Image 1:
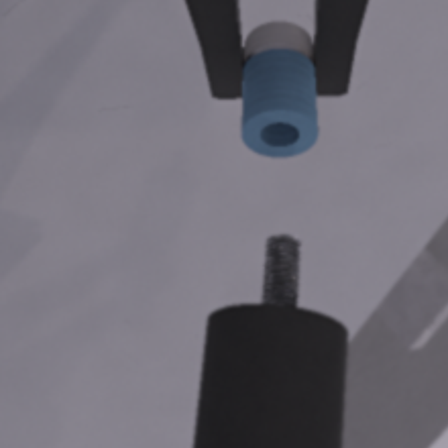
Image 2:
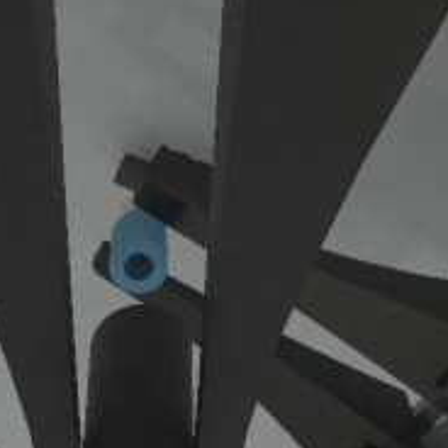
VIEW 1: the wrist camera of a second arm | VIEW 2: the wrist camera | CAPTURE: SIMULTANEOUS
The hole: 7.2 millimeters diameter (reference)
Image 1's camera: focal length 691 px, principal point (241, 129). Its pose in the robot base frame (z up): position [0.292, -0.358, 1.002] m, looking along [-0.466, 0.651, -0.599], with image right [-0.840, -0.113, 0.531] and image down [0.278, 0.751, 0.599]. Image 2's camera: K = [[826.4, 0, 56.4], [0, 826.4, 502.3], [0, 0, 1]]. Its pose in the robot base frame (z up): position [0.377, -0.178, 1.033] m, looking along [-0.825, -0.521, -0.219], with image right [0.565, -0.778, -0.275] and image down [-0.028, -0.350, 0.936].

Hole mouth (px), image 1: (279, 135)
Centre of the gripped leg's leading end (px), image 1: (284, 241)
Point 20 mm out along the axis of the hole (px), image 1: (281, 231)
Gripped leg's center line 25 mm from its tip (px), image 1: (270, 405)
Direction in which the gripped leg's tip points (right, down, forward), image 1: [0.11, -0.83, 0.55]
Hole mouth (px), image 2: (138, 267)
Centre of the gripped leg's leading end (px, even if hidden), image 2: (141, 322)
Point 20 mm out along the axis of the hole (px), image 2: (138, 312)
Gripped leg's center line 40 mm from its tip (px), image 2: (138, 418)
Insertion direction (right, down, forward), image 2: [0.07, -0.70, 0.71]
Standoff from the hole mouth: 22 mm
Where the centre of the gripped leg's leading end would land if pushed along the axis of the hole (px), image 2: (141, 271)
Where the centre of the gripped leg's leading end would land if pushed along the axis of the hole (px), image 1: (282, 131)
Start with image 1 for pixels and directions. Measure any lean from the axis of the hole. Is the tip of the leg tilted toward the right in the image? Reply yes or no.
yes
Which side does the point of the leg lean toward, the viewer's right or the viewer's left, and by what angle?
The viewer's right, 5°
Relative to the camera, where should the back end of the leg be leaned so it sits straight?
Toward the camera
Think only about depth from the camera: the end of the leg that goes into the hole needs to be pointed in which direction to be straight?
Away from the camera
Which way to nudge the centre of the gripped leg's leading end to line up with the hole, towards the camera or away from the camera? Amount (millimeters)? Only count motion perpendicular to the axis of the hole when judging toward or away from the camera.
Away, 1 mm
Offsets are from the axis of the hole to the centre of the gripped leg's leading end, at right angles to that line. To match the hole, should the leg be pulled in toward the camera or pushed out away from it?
Pushed out
